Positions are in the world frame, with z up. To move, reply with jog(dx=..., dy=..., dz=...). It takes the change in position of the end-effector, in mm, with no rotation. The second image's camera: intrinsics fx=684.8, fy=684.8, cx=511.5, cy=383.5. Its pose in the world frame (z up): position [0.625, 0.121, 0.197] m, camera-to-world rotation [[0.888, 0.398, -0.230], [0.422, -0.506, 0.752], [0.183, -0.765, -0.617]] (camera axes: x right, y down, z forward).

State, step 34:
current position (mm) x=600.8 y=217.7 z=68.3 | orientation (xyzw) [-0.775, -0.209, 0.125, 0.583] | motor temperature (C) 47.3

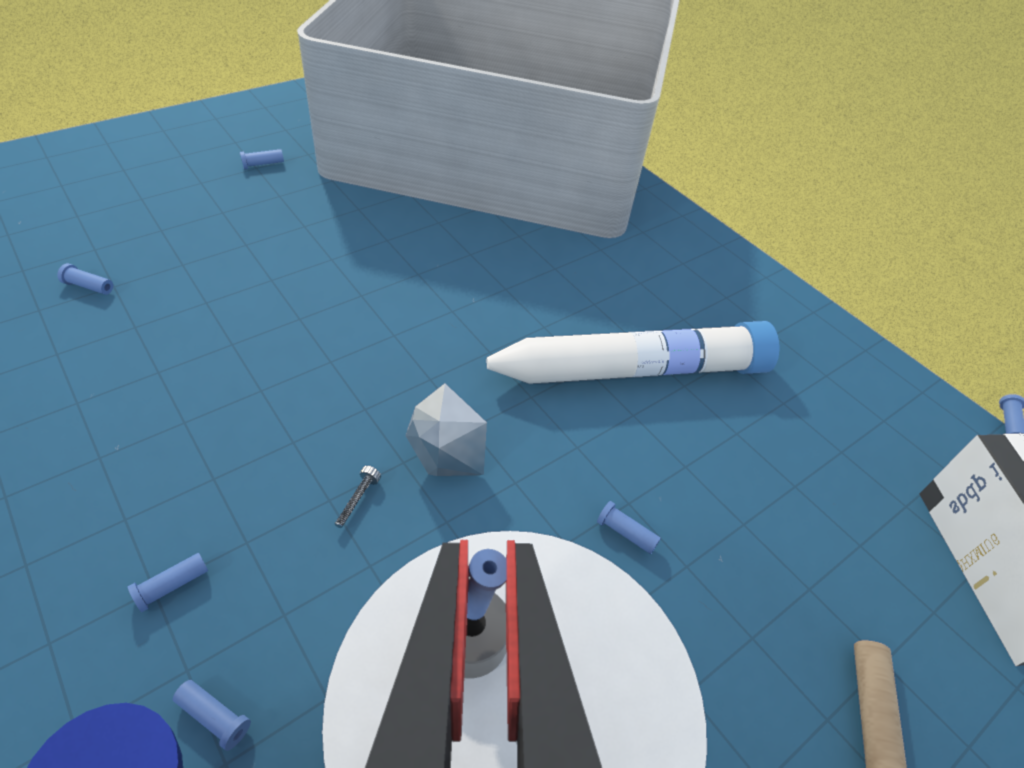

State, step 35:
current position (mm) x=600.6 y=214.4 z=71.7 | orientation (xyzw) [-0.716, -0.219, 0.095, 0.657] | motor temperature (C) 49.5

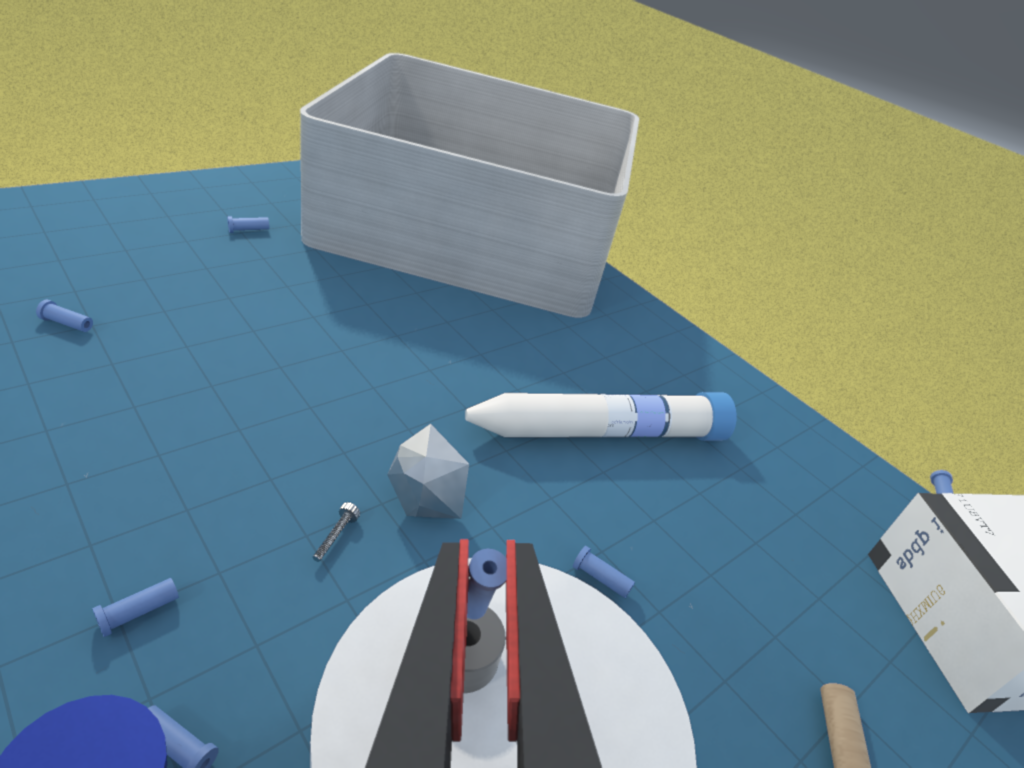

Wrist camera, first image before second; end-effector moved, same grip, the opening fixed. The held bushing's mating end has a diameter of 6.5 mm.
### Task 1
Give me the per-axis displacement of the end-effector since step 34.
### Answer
x=-0.2 y=-3.3 z=3.4
